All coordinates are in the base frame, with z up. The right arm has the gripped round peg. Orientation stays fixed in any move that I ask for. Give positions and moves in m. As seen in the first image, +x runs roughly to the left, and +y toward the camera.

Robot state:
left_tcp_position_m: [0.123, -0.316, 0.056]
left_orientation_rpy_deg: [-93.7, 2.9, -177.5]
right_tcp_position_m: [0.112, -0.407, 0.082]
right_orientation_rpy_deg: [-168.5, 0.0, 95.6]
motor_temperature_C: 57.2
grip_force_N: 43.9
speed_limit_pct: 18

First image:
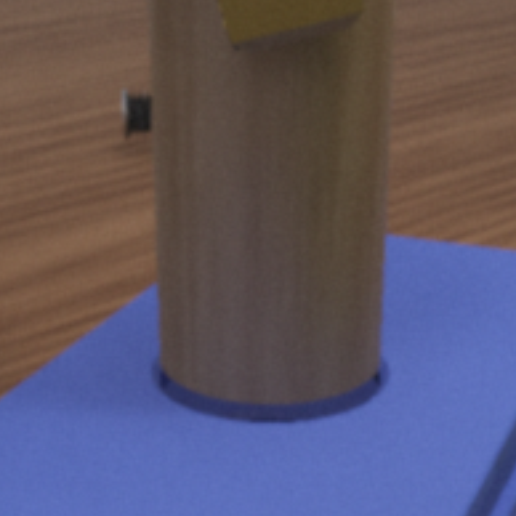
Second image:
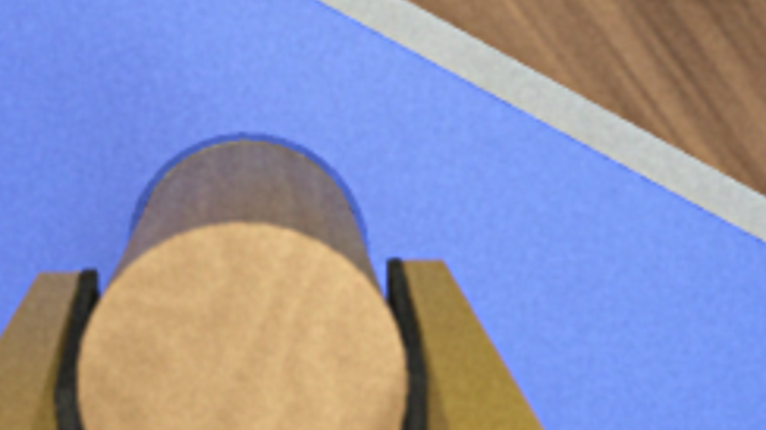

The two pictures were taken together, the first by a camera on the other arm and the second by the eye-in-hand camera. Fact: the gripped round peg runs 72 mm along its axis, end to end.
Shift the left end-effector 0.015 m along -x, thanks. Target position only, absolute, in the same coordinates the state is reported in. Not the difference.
[0.108, -0.316, 0.056]

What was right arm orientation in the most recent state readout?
[-168.5, 0.0, 95.6]
